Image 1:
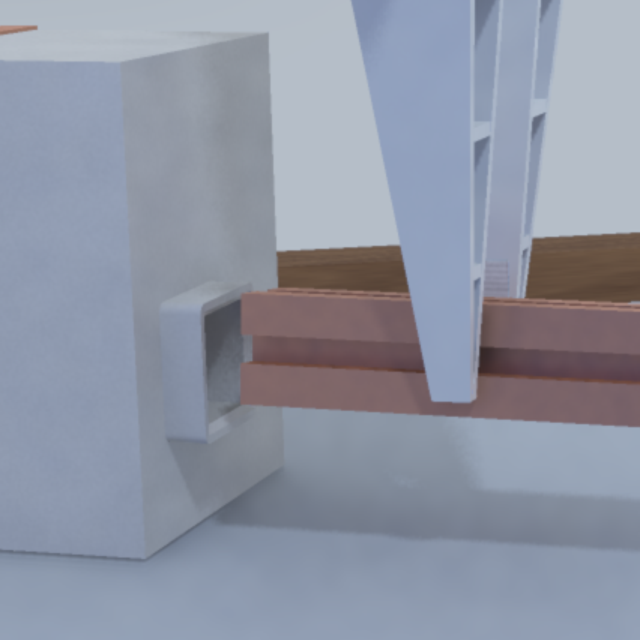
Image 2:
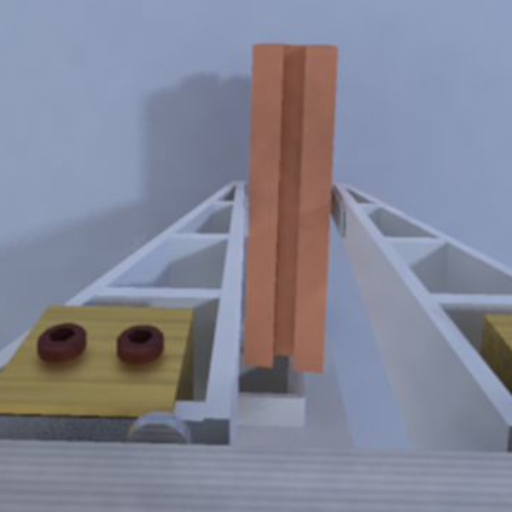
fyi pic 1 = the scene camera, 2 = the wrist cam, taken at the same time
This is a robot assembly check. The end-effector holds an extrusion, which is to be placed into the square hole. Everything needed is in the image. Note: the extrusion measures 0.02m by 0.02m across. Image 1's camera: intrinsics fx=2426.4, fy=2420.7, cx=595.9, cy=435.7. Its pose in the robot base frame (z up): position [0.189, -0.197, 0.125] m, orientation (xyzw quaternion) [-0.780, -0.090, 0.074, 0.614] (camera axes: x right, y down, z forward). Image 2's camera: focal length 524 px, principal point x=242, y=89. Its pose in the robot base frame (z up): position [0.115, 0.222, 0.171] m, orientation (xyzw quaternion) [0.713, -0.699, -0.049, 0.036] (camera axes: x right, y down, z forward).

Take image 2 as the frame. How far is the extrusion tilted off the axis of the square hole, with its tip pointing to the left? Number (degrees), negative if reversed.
0

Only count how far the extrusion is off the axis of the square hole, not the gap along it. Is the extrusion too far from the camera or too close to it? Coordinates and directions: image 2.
Too close to the camera, by 4.8 mm.

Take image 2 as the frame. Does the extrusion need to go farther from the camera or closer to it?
Farther from the camera, by 4.8 mm.

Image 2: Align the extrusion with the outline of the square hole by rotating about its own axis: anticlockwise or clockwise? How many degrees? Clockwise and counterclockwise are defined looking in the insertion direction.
7° anticlockwise

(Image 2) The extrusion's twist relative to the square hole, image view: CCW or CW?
CW

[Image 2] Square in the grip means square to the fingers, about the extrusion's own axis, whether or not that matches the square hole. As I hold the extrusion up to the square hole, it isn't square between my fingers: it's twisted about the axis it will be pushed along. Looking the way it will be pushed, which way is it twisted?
Clockwise

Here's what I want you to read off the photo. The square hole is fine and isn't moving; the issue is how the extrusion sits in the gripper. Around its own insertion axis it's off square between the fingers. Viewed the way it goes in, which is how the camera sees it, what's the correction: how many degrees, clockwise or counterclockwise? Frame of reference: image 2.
7 degrees counterclockwise
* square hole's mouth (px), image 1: x=230, y=361
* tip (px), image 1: x=261, y=344
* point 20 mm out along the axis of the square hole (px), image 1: x=331, y=366
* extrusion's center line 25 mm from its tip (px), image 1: x=391, y=351
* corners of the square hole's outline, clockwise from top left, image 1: x=206, y=318, x=247, y=298, x=252, y=403, x=211, y=427
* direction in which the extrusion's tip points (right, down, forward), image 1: [-0.97, -0.06, 0.23]
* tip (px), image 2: x=285, y=345
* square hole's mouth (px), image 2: x=255, y=364
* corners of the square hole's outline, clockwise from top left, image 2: x=221, y=342, x=289, y=344, x=294, y=390, x=217, y=388
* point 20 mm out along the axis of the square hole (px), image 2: x=257, y=298
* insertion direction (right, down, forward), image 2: [-0.02, 0.99, 0.12]
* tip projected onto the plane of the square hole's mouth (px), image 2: x=284, y=377
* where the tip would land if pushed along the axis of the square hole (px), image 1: x=213, y=342

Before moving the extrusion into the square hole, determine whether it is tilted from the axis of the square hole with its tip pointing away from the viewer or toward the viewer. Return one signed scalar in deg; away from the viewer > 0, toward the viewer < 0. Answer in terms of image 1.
0

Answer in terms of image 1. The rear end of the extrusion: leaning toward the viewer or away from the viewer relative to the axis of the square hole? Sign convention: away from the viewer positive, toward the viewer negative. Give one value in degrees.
0
